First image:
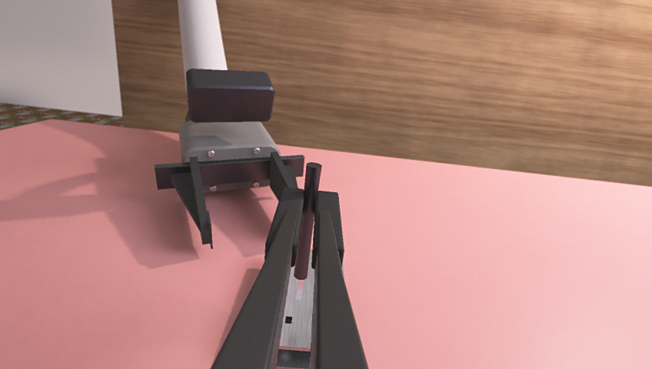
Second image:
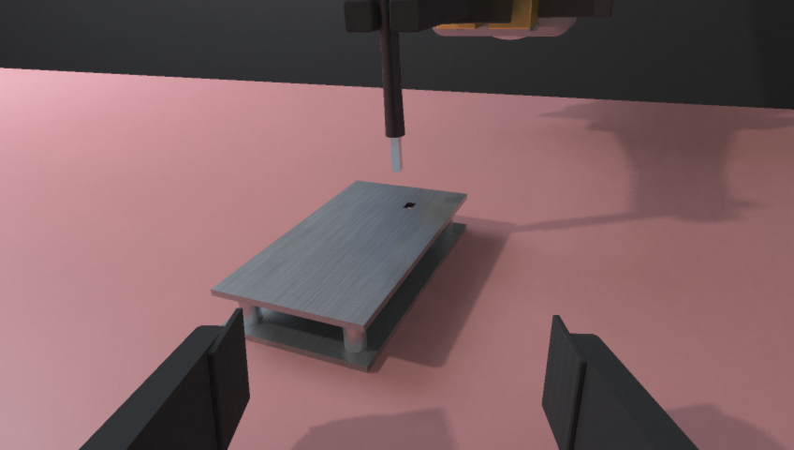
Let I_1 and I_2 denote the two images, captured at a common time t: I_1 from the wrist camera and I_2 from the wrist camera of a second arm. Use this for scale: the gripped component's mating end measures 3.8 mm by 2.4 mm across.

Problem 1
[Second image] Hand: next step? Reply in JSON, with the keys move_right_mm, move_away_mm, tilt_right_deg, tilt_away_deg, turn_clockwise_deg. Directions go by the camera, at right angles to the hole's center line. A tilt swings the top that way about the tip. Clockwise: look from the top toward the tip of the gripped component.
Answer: {"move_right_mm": 3.1, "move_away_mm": -0.1, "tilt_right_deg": 1, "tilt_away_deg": 0, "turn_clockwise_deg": 12}
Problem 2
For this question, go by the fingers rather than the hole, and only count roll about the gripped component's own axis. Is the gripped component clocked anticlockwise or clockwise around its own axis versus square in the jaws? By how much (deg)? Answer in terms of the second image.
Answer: Hard to tell from this view: probably between 2.0 deg clockwise and 33.0 deg anticlockwise. I'd look again from closer, or from another side.
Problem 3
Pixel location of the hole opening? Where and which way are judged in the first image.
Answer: (288, 319)
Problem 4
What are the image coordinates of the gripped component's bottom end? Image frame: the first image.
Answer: (297, 296)
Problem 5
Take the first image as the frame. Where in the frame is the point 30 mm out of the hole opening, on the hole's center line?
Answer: (294, 258)
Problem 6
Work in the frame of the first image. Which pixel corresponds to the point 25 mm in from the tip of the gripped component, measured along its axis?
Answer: (304, 243)
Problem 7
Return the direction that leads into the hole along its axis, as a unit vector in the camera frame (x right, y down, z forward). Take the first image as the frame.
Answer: [-0.11, 0.93, 0.35]
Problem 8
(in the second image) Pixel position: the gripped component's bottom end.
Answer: (397, 170)
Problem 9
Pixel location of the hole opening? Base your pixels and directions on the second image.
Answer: (409, 205)
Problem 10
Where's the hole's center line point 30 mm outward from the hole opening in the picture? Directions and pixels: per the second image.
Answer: (406, 105)
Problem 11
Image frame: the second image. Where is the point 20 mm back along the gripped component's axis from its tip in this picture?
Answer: (393, 101)
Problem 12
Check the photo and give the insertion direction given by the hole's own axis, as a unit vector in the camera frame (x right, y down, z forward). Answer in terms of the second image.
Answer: [0.04, 0.90, 0.43]
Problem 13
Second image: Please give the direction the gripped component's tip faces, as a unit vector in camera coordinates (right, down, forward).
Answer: [0.06, 0.90, 0.43]
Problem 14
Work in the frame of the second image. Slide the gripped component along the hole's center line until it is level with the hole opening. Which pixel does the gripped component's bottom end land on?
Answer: (399, 205)
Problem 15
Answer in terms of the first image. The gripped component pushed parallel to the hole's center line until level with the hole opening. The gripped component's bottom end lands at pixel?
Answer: (295, 318)
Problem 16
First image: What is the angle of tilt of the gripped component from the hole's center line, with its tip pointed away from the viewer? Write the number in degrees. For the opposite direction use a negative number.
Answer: -0.1
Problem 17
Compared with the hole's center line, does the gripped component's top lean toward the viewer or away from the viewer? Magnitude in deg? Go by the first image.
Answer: 0.1 deg away
